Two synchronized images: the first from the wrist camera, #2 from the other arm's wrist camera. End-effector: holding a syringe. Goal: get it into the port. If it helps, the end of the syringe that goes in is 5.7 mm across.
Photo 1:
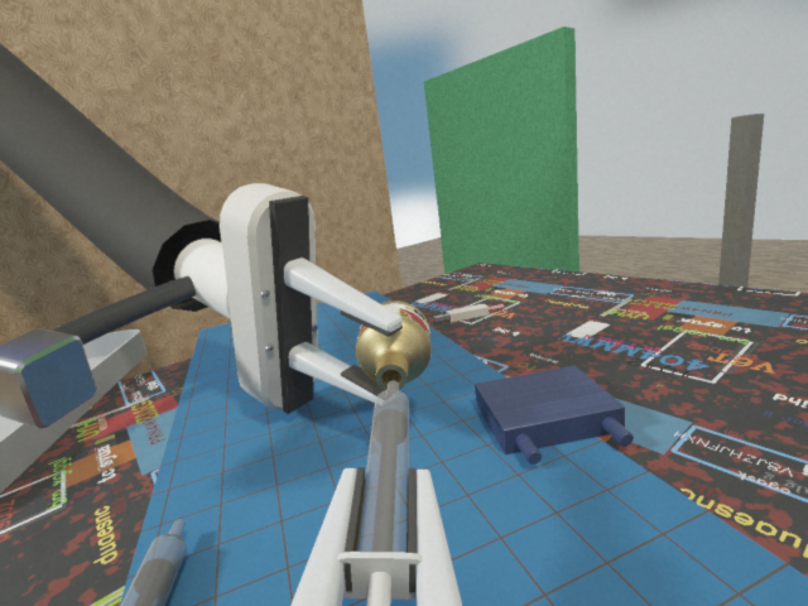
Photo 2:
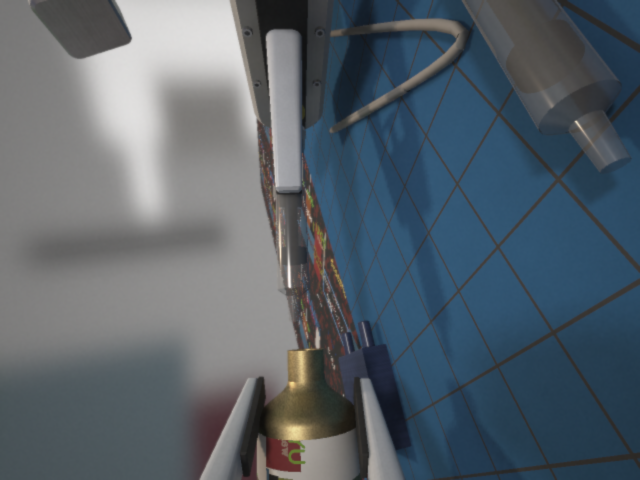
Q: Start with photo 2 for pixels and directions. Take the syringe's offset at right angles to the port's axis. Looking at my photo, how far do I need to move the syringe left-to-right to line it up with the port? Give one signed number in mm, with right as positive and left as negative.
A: +3.9 mm
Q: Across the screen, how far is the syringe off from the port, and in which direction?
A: 3.9 mm to the left
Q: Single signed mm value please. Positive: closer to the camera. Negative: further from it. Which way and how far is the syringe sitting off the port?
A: -1.4
